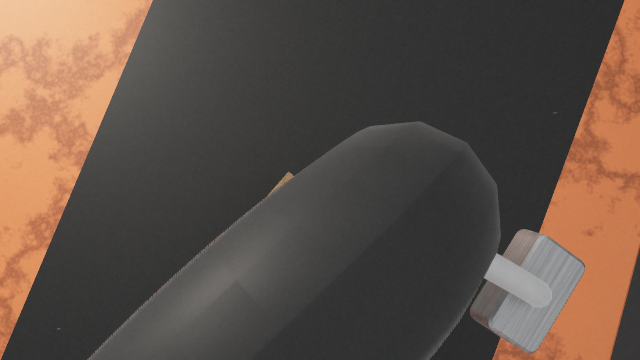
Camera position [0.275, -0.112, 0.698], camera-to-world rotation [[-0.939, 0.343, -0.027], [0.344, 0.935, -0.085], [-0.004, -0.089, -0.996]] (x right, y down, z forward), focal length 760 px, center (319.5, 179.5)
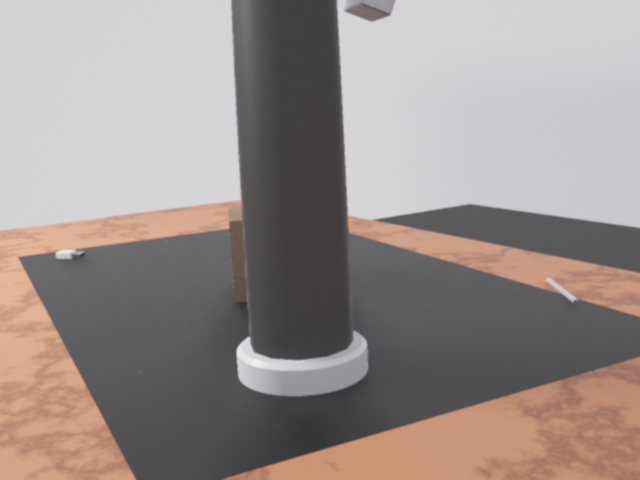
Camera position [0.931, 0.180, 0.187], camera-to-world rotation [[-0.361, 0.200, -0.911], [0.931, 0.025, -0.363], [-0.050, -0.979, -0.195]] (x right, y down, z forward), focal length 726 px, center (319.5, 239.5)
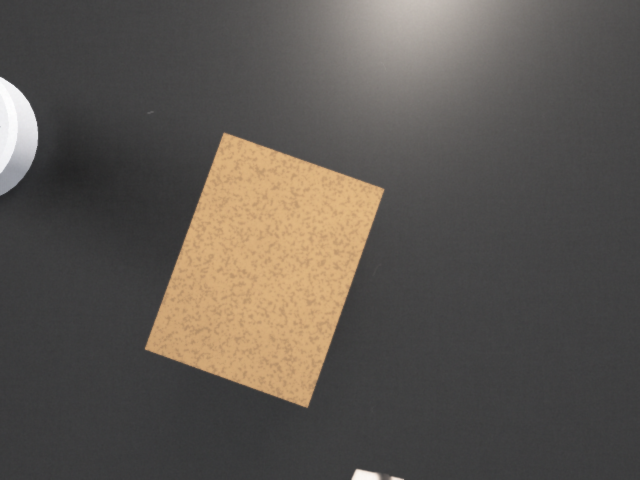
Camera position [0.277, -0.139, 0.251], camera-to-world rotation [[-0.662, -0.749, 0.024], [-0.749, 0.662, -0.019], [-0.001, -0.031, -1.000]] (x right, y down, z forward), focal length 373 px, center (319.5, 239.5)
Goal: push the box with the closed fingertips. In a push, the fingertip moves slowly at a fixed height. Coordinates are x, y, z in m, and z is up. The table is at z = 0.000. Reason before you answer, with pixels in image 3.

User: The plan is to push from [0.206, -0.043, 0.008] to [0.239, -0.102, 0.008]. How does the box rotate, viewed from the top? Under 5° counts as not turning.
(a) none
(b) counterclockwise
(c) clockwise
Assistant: Center of mass: [275, 265]
Path: [281, 434] to [317, 332]
Looking along the push, its line passes 0.037 m right of the center of mass.
Pushing on the right turns it counterclockwise.
Answer: b
